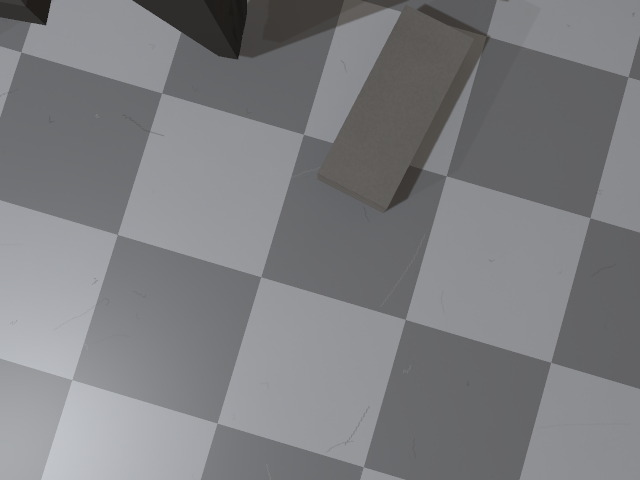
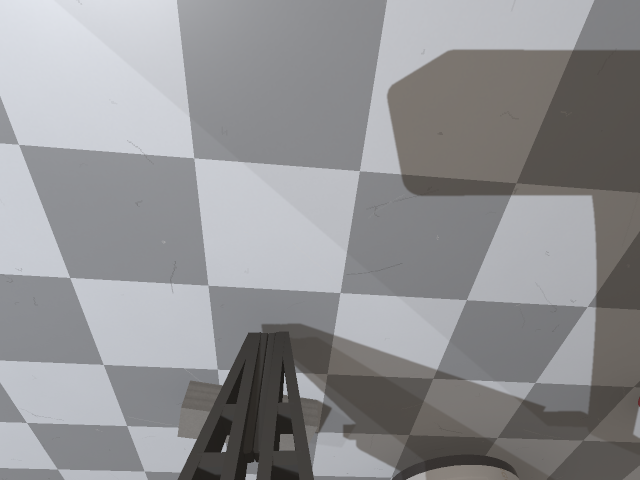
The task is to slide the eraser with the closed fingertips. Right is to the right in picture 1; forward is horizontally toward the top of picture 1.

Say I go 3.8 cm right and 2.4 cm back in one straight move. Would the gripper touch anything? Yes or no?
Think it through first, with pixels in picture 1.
Path of the gripper's tip: [232, 35] to [363, 114]
Height above the table: 0.7 cm to 0.7 cm
After 3.6 cm, a finger hits the eraser at [344, 123].
Answer: Yes
